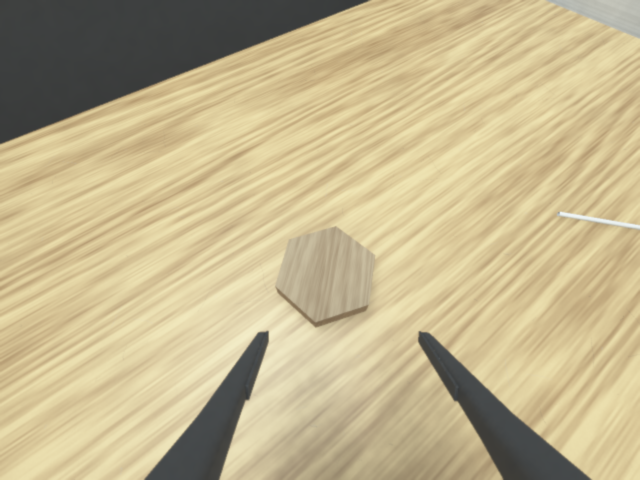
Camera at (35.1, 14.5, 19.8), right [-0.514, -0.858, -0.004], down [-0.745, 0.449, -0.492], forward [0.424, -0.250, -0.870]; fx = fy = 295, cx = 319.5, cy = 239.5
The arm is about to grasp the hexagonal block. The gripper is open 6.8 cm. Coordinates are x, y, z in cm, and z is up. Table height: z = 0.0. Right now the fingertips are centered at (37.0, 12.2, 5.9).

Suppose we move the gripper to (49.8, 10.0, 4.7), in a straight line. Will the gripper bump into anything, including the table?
No.

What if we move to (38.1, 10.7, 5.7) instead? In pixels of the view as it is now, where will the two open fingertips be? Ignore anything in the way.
(287, 300) and (426, 301)

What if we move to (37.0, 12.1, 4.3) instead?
(276, 341) and (411, 341)

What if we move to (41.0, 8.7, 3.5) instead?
(297, 255) and (407, 255)

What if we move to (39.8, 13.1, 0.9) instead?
(248, 320) and (354, 320)

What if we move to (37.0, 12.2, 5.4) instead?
(270, 338) and (415, 338)
